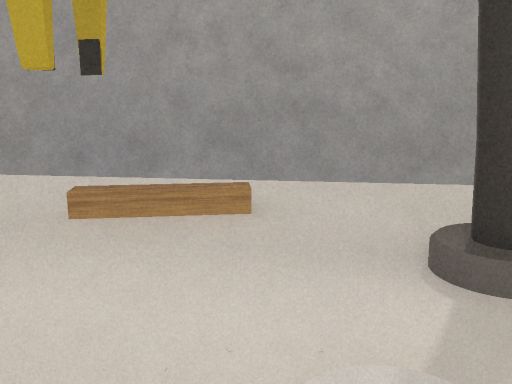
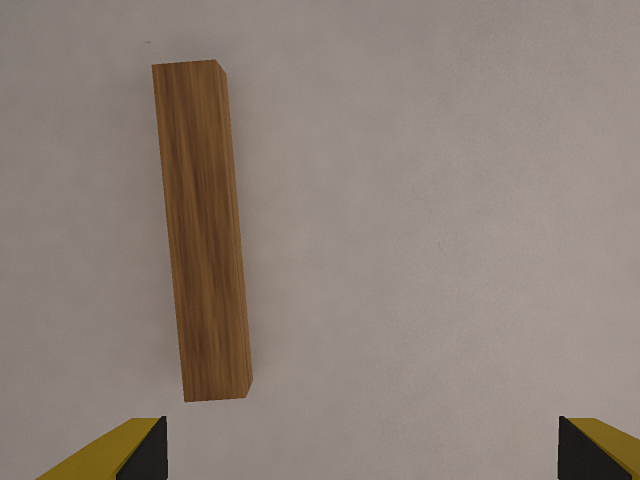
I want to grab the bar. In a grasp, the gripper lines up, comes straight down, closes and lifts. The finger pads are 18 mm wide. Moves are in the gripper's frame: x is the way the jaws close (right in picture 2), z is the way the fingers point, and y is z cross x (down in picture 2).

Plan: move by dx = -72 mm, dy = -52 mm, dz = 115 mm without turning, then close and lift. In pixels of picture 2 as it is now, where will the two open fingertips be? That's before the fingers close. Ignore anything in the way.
[99, 234] and [308, 234]

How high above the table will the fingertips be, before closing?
9 mm

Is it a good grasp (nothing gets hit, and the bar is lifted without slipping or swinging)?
Yes.

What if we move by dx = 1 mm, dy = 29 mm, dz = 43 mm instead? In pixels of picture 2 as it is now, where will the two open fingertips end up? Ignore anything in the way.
[210, 462] and [500, 463]
